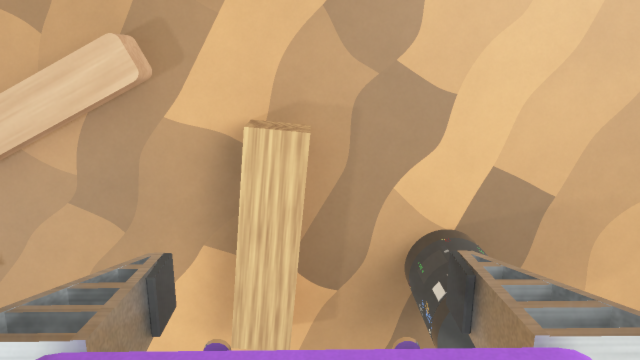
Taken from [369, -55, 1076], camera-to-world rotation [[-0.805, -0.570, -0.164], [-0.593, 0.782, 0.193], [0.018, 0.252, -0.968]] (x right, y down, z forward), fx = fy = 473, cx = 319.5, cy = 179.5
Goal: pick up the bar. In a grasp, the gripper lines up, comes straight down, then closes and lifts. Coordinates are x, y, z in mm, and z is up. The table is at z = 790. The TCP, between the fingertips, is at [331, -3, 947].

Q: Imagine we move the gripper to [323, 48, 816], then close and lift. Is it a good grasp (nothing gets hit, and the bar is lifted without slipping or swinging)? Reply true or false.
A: true

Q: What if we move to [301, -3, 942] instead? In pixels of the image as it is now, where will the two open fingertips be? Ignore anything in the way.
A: [262, 324] and [515, 322]

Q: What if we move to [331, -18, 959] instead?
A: [192, 258] and [495, 256]
